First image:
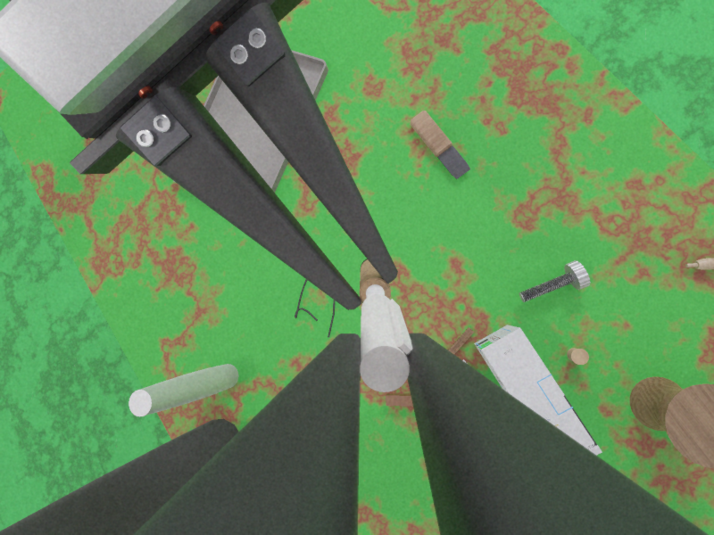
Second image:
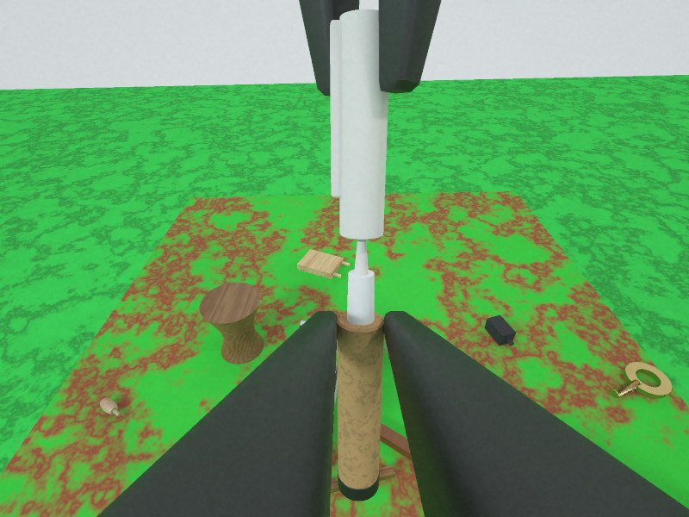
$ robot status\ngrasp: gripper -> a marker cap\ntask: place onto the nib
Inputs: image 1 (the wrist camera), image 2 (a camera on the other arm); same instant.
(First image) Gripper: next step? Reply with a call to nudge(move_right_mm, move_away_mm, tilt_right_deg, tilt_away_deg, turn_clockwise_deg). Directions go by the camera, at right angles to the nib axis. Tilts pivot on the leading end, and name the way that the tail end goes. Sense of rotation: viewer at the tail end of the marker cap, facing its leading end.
nudge(-0.1, 0.0, 0, 0, 0)
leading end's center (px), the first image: [377, 309]
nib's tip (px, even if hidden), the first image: [377, 308]
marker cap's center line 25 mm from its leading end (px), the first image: [380, 331]
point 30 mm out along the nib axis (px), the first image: [380, 334]
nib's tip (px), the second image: [361, 240]
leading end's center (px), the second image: [361, 234]
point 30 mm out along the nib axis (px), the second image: [363, 126]
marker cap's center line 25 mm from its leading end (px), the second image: [363, 139]
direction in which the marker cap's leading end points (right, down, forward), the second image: [0.00, 0.95, 0.31]
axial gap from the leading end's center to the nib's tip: 1.8 mm
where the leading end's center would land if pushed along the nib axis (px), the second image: [361, 240]
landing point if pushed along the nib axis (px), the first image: [377, 308]
